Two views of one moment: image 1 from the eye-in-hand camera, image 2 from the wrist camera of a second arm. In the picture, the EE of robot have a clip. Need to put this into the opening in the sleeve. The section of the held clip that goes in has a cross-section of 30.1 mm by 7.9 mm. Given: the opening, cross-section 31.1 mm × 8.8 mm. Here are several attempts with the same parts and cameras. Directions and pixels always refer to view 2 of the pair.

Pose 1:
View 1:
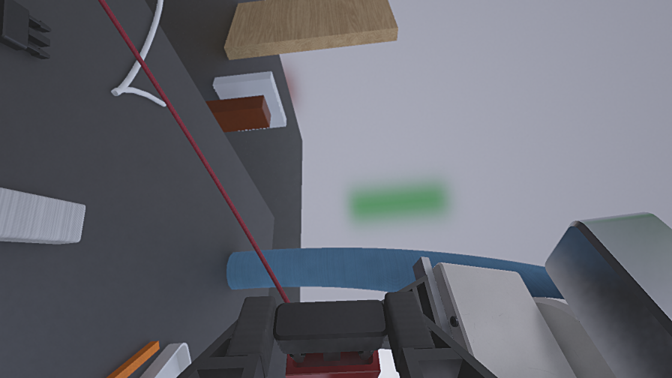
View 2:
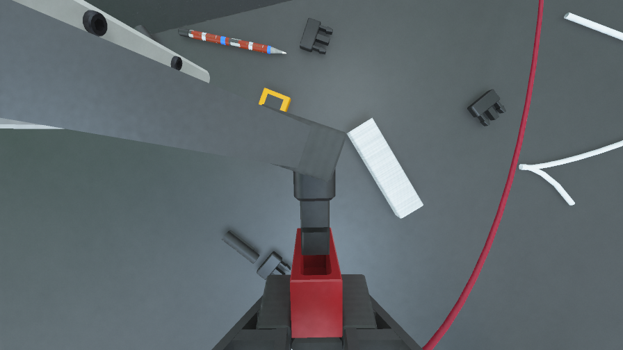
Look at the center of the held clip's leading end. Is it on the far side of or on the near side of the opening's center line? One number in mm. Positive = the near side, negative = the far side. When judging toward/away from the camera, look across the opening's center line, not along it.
0
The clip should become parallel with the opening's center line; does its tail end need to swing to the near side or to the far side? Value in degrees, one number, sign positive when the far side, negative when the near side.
0
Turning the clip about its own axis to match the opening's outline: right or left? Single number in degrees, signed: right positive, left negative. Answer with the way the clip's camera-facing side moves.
0

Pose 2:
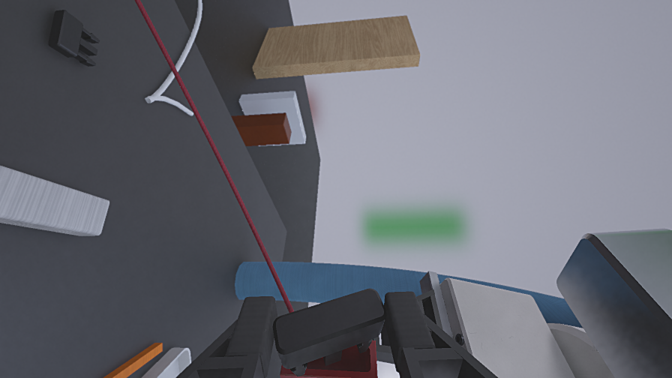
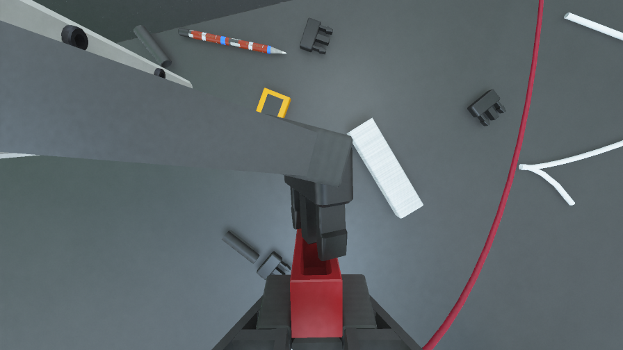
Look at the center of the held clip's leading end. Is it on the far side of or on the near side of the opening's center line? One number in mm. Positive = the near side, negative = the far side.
0
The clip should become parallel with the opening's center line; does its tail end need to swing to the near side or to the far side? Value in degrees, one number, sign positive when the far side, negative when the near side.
+1
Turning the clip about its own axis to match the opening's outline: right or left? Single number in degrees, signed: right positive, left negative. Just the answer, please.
-21
